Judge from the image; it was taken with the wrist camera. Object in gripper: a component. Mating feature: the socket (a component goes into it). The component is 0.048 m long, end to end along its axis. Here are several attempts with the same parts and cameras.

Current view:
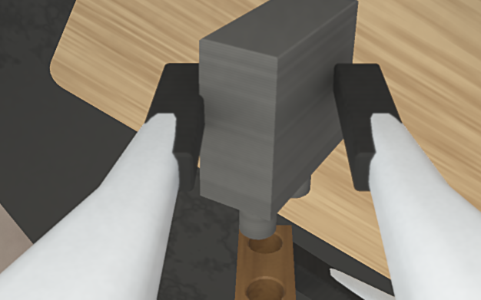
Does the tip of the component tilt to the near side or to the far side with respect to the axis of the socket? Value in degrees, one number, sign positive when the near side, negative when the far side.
-1.5
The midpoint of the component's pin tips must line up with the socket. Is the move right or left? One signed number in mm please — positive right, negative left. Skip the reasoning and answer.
-2.5
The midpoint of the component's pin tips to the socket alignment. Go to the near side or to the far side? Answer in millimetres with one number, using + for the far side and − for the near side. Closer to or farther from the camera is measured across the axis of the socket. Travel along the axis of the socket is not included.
-1.0
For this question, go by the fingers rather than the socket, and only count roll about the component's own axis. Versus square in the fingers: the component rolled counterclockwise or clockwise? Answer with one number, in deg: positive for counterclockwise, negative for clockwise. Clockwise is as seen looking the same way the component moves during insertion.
-28.8

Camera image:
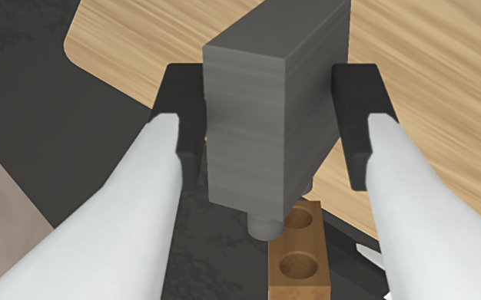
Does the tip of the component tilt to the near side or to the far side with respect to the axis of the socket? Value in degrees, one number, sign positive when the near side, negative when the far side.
0.0
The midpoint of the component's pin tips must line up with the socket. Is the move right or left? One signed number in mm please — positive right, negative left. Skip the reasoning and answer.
3.8
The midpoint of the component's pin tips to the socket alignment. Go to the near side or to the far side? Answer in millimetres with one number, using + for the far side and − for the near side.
2.1
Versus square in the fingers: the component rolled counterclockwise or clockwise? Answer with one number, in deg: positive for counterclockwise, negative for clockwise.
-24.2

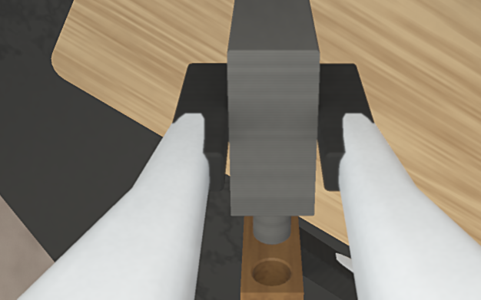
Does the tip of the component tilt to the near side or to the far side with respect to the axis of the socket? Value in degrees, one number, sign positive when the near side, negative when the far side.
0.0
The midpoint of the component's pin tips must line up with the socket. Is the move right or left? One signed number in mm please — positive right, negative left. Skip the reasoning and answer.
0.0
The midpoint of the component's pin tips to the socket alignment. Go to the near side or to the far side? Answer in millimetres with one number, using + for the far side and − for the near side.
0.0
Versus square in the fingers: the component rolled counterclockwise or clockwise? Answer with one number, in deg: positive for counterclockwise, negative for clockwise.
0.0

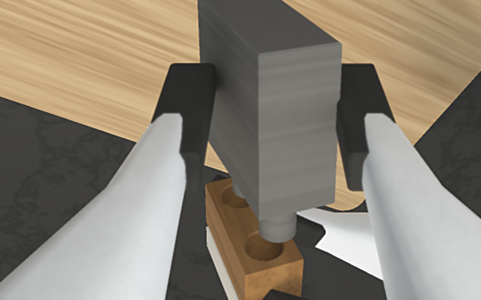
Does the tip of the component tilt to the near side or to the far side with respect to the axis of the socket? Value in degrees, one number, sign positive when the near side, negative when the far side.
8.2
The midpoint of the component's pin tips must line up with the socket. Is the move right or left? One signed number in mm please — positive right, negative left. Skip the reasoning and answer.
-2.7
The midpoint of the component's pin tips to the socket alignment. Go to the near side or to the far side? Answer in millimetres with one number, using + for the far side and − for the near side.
1.9
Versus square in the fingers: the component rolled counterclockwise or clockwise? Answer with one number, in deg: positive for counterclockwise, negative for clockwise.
21.5

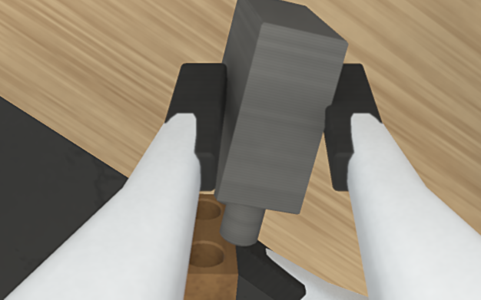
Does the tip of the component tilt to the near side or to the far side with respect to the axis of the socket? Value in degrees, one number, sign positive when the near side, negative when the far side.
6.0
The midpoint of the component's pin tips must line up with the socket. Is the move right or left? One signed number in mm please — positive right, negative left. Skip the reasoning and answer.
-6.6
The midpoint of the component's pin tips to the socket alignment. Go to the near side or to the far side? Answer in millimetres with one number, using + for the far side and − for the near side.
-0.3
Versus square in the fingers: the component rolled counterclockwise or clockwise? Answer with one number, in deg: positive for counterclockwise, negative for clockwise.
8.5

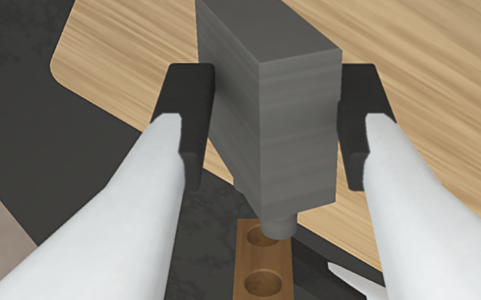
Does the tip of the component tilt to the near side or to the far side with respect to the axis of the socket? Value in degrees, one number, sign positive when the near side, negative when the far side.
-3.4
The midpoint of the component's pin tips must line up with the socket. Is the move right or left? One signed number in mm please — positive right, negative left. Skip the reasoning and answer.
-0.1
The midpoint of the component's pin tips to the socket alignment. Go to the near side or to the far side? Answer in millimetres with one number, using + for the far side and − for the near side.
0.1
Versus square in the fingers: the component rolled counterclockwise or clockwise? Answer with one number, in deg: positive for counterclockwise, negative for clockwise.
22.5

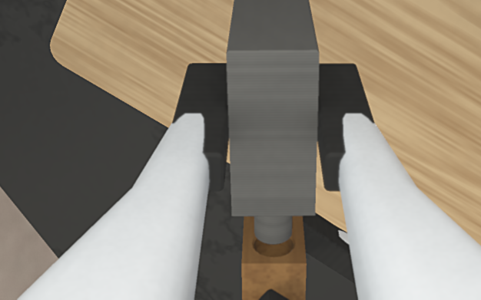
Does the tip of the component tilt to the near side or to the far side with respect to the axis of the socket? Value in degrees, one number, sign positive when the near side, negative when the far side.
0.0
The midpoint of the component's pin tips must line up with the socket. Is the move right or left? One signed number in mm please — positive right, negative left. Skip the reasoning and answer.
0.1
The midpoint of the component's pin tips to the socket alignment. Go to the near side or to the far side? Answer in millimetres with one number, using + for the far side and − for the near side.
-0.2
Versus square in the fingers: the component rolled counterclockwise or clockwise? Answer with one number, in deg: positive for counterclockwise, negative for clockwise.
0.0

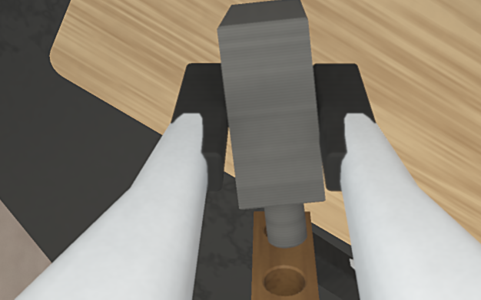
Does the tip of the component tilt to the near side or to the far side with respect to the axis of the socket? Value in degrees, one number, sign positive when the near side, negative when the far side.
11.7
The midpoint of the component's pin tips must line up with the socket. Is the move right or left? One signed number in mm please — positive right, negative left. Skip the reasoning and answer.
-0.7
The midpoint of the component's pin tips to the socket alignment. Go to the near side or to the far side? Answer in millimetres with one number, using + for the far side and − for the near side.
-2.8
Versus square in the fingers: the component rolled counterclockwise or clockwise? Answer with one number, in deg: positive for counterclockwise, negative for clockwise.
-0.6
